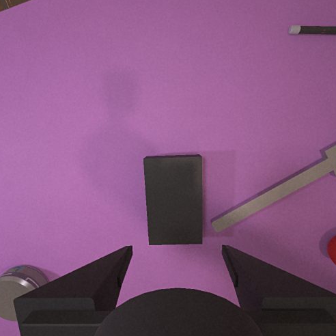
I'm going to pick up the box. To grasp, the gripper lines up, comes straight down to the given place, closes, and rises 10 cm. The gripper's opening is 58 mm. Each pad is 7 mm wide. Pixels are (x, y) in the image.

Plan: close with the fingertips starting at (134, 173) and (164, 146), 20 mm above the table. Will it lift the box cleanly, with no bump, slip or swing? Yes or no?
No
